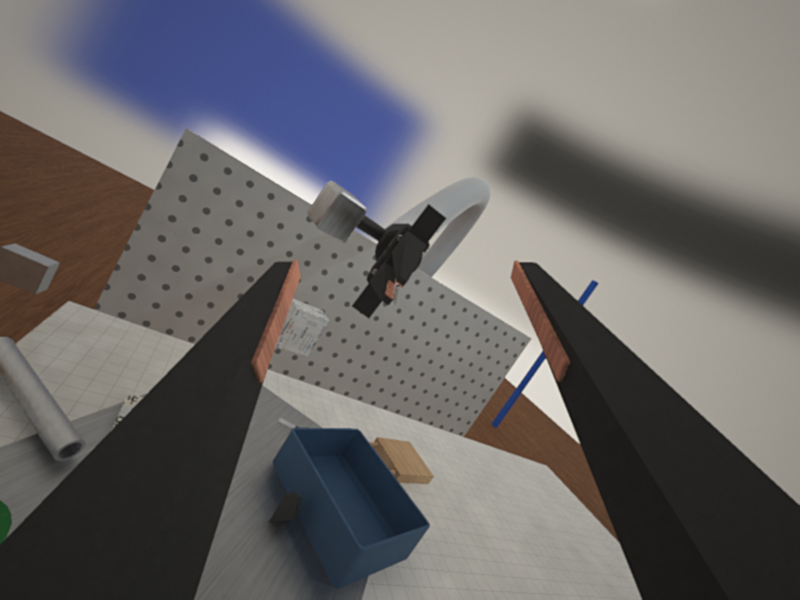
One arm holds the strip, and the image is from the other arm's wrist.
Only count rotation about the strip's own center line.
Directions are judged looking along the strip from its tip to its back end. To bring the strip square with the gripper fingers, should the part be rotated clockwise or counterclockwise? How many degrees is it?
26 degrees clockwise
